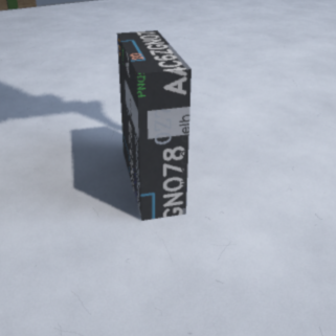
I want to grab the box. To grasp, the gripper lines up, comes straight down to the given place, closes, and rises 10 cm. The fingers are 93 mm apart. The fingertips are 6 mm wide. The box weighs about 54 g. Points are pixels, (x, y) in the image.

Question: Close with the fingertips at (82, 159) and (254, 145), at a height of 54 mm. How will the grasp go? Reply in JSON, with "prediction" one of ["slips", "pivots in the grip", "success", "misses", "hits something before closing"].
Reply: {"prediction": "misses"}
